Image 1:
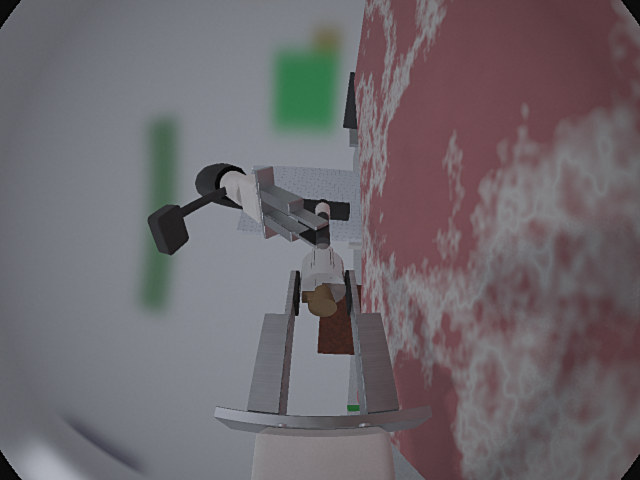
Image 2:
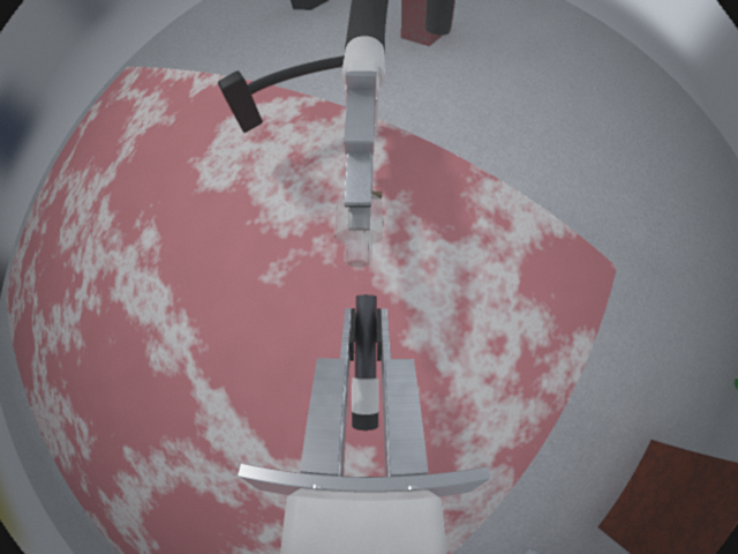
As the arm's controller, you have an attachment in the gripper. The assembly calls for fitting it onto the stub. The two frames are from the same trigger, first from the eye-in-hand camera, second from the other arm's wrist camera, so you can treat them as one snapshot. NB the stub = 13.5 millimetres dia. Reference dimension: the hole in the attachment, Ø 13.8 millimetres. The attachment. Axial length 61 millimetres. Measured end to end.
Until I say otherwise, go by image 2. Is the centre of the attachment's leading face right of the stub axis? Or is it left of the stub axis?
left
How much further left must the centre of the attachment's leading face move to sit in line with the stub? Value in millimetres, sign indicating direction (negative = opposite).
-5.7
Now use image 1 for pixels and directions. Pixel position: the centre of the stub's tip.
(323, 243)
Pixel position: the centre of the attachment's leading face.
(322, 252)
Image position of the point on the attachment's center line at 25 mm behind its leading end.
(322, 271)
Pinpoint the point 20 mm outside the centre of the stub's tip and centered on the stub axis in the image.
(323, 256)
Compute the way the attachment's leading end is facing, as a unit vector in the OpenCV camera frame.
[0.00, -0.55, 0.84]
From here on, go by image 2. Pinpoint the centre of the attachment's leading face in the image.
(357, 264)
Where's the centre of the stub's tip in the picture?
(366, 296)
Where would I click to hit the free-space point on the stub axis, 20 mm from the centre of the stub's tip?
(366, 266)
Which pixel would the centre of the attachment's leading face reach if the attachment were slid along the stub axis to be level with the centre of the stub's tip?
(357, 296)
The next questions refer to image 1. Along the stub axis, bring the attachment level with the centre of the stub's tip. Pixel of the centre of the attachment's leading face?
(322, 238)
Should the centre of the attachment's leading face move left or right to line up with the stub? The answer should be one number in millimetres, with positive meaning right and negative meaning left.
0.6
